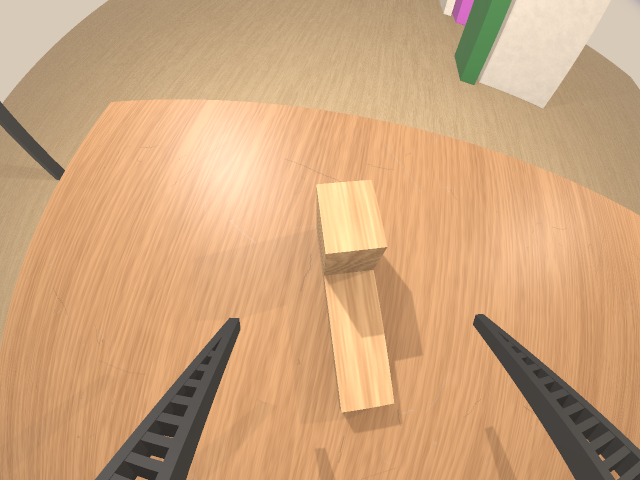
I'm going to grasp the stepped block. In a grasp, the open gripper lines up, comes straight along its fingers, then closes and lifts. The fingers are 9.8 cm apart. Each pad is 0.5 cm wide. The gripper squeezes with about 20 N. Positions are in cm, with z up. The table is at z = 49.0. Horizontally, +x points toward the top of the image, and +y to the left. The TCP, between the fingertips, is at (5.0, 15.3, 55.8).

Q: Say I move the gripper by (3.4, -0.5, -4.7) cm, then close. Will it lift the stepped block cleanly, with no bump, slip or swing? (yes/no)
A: no
